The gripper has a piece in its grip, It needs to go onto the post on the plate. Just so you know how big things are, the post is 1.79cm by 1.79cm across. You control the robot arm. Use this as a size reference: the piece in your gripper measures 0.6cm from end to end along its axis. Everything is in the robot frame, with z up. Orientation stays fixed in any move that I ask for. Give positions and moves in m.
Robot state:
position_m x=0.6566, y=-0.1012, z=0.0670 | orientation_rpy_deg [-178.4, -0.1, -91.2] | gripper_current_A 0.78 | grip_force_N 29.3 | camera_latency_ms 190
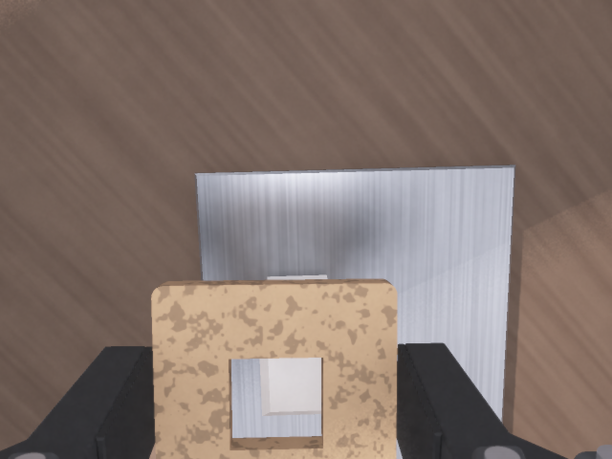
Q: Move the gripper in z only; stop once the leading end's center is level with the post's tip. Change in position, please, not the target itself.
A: x=0.0000, y=0.0000, z=-0.0057
